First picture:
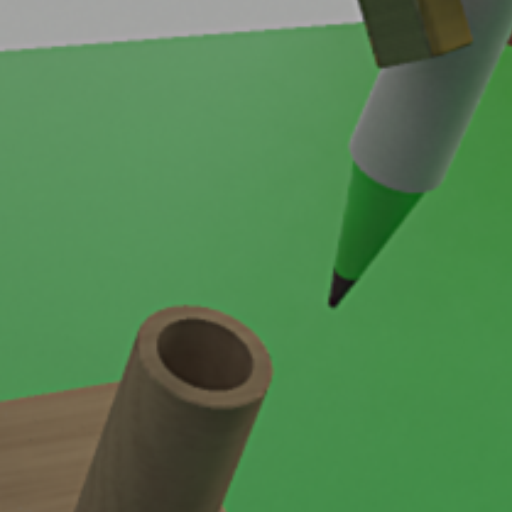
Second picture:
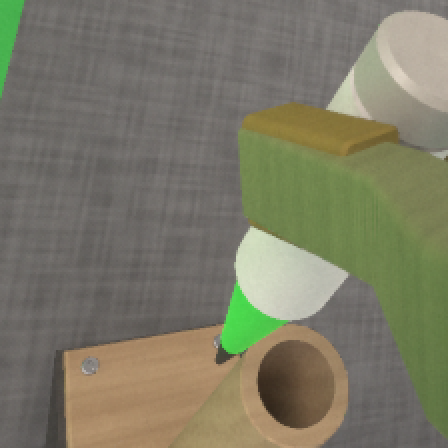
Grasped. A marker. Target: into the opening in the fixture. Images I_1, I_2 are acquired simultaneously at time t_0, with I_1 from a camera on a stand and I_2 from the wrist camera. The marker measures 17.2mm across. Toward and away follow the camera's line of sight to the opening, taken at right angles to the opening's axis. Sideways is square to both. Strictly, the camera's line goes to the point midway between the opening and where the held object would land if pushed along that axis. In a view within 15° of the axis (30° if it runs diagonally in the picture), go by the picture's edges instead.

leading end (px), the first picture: (332, 305)
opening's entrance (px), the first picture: (205, 354)
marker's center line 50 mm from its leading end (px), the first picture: (427, 91)
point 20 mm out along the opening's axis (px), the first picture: (235, 274)
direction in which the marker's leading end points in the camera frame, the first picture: [-0.26, 0.79, 0.55]
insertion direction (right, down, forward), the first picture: [-0.22, 0.78, 0.59]
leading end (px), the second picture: (219, 360)
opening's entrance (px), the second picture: (297, 382)
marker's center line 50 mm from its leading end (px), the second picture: (322, 217)
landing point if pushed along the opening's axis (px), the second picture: (198, 387)
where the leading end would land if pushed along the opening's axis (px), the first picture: (313, 350)
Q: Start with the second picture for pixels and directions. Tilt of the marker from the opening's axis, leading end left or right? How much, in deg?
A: right, 0.9°
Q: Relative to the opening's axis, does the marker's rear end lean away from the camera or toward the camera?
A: toward
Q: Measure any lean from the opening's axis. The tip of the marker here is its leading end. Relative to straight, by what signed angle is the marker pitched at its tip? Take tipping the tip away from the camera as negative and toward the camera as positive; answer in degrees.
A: -3.1°
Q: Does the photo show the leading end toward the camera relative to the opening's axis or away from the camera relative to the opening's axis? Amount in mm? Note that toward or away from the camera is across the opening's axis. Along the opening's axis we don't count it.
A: toward, 15 mm
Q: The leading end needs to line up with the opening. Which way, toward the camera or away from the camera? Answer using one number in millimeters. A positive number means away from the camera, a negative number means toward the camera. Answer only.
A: +15
